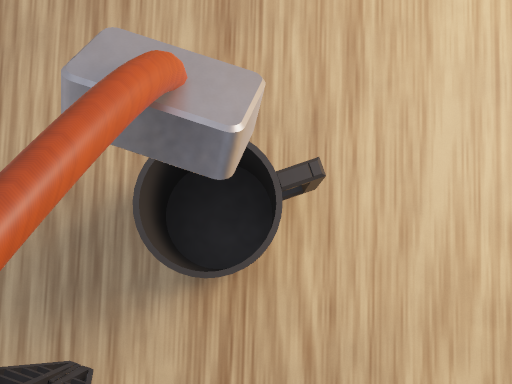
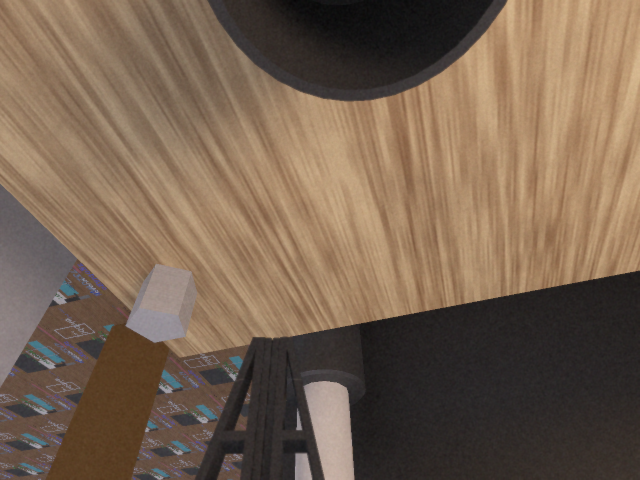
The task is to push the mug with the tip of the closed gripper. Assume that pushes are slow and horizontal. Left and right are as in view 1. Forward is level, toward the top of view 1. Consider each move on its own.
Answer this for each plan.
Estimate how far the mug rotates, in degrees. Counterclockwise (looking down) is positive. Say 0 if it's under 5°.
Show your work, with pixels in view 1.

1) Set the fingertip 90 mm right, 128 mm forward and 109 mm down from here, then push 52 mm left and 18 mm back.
Center of mass: (224, 207)
Path: (270, 141) to (191, 168)
Looking along the push, its line passes 31 mm right of the center of mass.
Pushing on the right turns it counterclockwise.
Answer: 38

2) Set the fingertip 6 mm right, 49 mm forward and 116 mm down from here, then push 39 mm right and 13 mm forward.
Center of mass: (224, 207)
Path: (142, 263) to (202, 242)
Looking along the push, its line passes 16 mm right of the center of mass.
Pushing on the right turns it counterclockwise.
Answer: 26

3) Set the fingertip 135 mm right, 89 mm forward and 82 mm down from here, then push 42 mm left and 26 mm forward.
Center of mass: (224, 207)
Path: (345, 197) to (275, 155)
Looking along the push, its line passes 42 mm right of the center of mass.
Pushing on the right turns it counterclockwise.
Answer: 30

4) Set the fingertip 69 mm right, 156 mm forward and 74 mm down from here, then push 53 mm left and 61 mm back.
Center of mass: (224, 207)
Path: (237, 85) to (146, 186)
Looking along the push, its line passes 40 mm right of the center of mass.
Pushing on the right turns it counterclockwise.
Answer: 37

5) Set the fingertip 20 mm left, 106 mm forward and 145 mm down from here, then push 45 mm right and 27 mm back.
Center of mass: (224, 207)
Path: (115, 182) to (177, 219)
Looking along the push, its line passes 23 mm right of the center of mass.
Pushing on the right turns it counterclockwise.
Answer: 17
